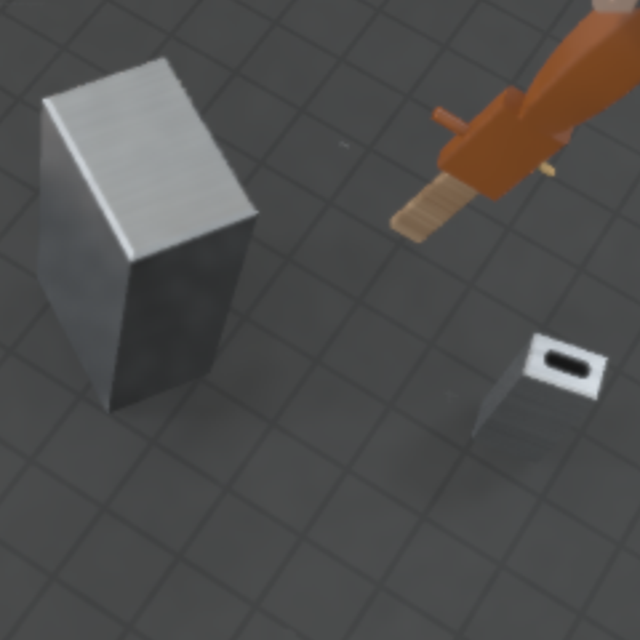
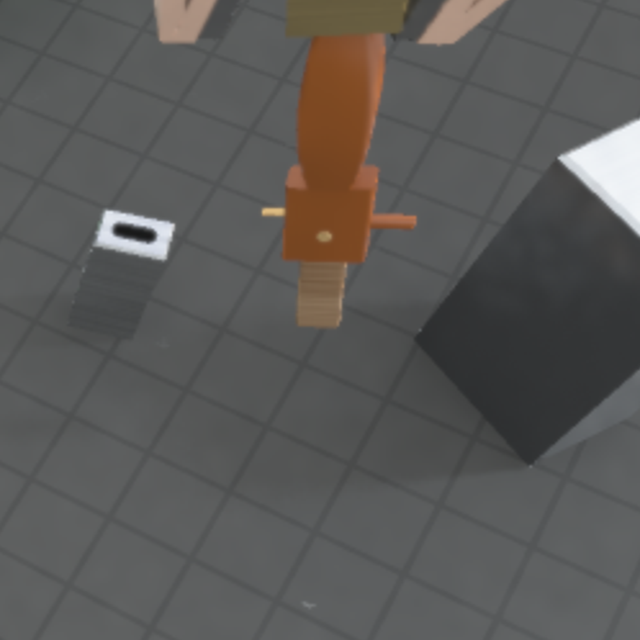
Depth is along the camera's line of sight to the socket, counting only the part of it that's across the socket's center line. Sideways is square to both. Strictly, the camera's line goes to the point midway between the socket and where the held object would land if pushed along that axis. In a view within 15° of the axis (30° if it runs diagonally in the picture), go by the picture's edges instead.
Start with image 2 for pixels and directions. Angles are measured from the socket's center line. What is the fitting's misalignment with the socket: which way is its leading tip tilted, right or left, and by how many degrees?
Right, 15.8 degrees

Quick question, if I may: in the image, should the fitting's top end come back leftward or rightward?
It should come back 15.8° rightward.

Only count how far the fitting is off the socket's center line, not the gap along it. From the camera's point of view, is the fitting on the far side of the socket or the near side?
The near side

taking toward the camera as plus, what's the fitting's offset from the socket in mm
+6 mm

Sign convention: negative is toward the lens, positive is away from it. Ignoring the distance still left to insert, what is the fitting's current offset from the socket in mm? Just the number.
-6

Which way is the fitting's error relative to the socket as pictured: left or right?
Right

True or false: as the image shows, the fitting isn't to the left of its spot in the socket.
True
